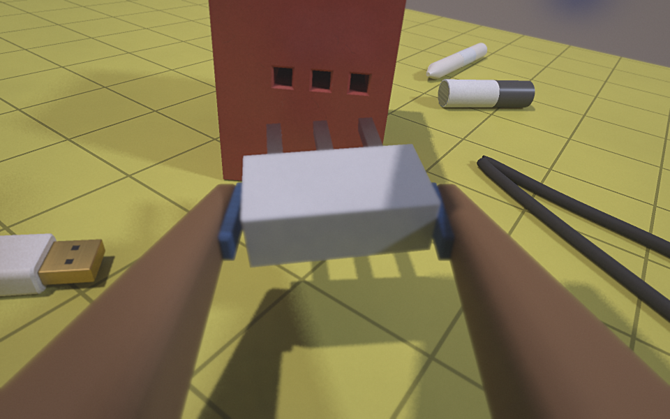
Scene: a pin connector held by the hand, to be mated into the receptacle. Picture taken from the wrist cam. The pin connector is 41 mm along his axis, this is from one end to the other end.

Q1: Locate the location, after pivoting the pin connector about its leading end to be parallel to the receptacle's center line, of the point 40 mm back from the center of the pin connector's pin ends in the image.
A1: [313, 219]

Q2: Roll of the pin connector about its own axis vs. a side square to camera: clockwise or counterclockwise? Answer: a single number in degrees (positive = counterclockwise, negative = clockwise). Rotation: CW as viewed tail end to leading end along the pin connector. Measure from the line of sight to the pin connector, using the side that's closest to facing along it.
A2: -9

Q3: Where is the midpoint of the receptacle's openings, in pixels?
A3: [321, 80]

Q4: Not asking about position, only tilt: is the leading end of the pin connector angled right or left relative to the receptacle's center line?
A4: Left

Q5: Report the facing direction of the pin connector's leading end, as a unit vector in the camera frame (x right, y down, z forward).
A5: [-0.14, -0.66, 0.74]

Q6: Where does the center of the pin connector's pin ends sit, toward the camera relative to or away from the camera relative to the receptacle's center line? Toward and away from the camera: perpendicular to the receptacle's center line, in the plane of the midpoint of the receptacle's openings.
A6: Away

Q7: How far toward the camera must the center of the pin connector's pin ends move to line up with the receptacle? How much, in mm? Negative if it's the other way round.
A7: +2

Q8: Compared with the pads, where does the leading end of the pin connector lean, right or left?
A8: Left

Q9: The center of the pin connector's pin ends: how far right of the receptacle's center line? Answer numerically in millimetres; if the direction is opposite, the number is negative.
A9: +1

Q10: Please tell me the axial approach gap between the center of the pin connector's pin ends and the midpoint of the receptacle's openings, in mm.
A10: 28 mm

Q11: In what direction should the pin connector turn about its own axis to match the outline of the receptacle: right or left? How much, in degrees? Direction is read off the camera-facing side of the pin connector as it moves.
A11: Right, 5°

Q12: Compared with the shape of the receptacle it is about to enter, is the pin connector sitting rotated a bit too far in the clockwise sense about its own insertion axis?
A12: No

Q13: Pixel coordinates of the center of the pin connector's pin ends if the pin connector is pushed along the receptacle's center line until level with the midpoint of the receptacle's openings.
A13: [322, 87]

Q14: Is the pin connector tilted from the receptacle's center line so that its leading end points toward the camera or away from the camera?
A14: Toward

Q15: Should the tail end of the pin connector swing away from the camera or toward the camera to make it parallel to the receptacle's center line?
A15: Toward

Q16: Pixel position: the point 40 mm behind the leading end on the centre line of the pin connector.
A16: [342, 233]

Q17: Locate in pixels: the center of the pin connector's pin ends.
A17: [319, 126]
